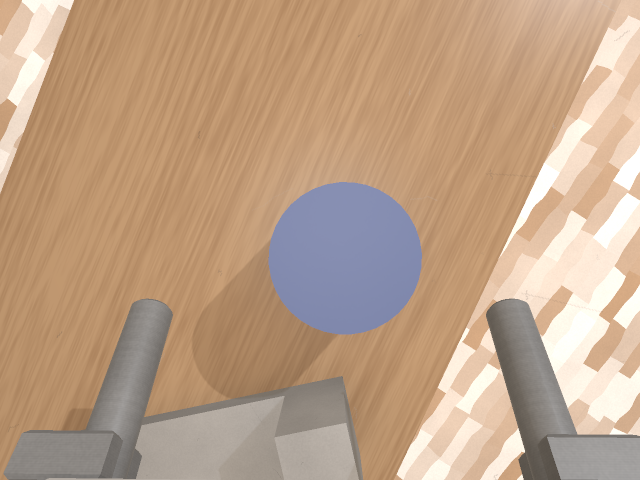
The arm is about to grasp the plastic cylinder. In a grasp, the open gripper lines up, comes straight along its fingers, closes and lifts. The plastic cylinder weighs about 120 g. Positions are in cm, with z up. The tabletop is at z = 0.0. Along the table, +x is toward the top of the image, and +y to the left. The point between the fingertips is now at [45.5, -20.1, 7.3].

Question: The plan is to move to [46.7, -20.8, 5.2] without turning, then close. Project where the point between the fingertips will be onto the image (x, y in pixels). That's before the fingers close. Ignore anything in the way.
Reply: [344, 264]

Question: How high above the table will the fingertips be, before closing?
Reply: 5.2 cm

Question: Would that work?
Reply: Yes

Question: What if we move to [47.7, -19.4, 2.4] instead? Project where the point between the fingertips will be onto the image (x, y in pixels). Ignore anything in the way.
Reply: [311, 234]

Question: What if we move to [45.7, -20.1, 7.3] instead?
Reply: [327, 301]

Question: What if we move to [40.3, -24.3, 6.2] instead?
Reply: [444, 443]

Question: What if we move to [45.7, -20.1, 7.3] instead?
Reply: [327, 300]

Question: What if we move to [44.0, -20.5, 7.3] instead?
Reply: [338, 352]

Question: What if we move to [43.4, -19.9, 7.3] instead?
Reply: [321, 369]

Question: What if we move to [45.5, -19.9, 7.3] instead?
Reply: [319, 308]

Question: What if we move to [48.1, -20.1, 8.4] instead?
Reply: [327, 230]
